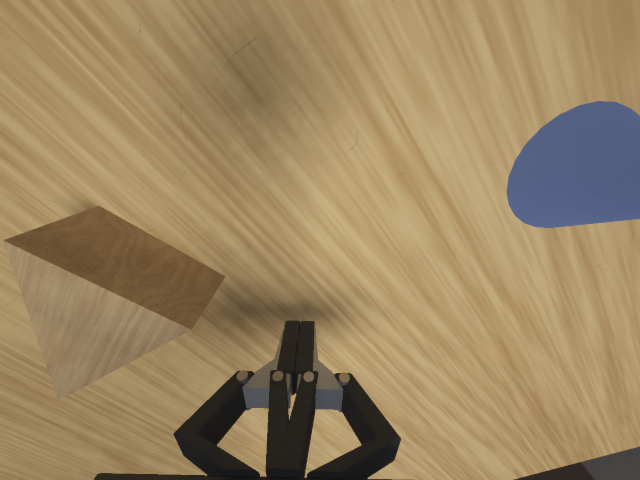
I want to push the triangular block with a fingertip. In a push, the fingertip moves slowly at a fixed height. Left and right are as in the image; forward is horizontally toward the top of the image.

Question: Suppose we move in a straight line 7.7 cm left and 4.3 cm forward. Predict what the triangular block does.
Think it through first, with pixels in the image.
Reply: The push goes from [300, 331] to [141, 266].
In the image, it goes mostly left.
The center of mass is at [121, 303]. Projected to the push's height, it's at [128, 297].
The push's line passes above the center of mass.
Pushing left, above the center of mass, turns it counterclockwise.
Answer: It slides, and turns counterclockwise by about 50° (seen from above).

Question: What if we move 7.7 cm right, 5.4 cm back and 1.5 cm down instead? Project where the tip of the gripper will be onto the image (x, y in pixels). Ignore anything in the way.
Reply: [411, 370]

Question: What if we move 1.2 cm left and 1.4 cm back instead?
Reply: [281, 348]

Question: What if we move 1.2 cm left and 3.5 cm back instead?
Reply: [283, 371]
